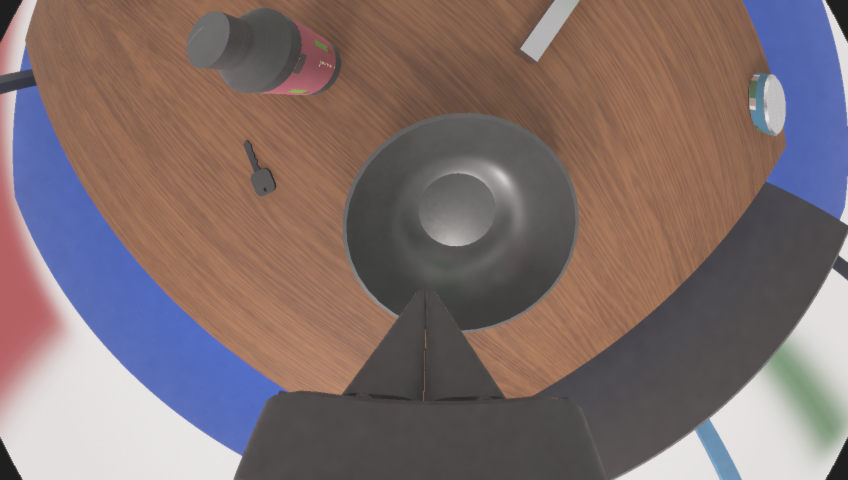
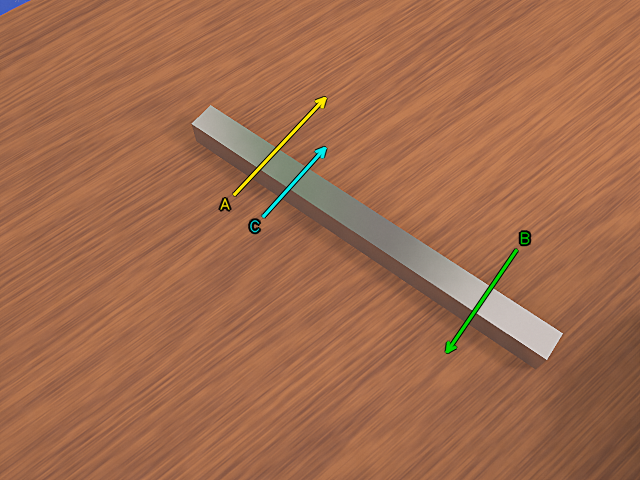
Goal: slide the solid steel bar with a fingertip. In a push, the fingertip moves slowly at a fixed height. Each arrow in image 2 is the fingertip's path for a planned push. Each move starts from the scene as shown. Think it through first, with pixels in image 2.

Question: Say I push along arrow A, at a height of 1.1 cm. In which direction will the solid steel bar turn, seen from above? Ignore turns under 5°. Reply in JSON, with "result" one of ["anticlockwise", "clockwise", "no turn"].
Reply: Center of mass: [362, 228]
Path: [234, 194] to [324, 98]
Looking along the push, its line passes 6.8 cm left of the center of mass.
Pushing on the left turns it clockwise.
Answer: {"result": "clockwise"}

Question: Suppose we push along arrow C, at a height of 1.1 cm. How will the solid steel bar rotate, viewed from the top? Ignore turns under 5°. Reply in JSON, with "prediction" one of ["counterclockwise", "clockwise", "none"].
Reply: Center of mass: [362, 228]
Path: [263, 216] to [324, 148]
Looking along the push, its line passes 4.7 cm left of the center of mass.
Pushing on the left turns it clockwise.
Answer: {"prediction": "clockwise"}
